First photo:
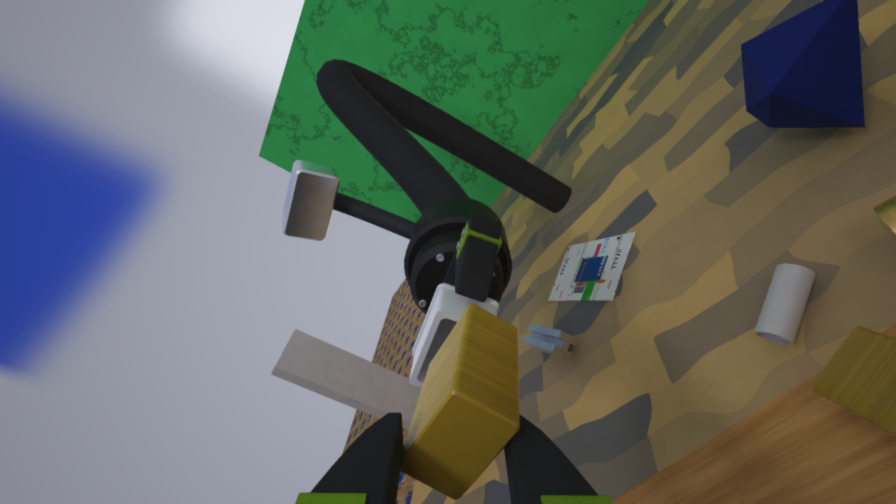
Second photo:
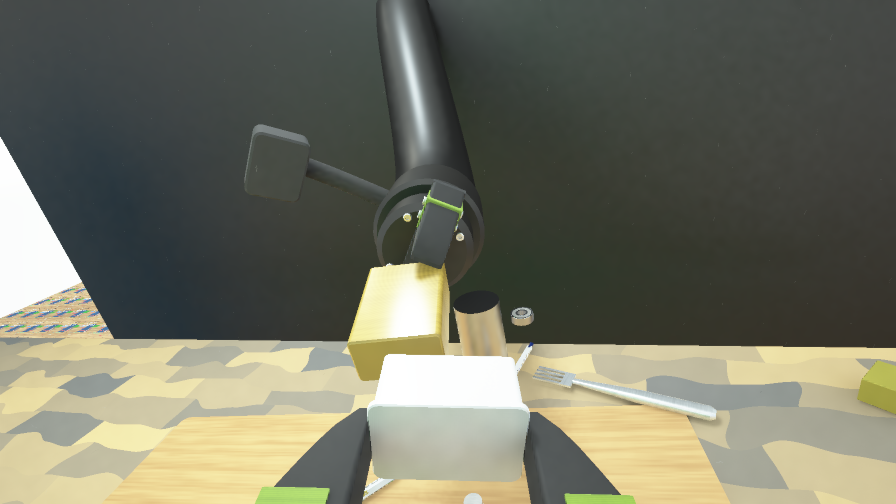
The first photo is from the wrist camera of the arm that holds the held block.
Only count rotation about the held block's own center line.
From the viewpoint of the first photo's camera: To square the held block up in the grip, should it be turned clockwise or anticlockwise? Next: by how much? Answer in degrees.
Anticlockwise, 28.8°
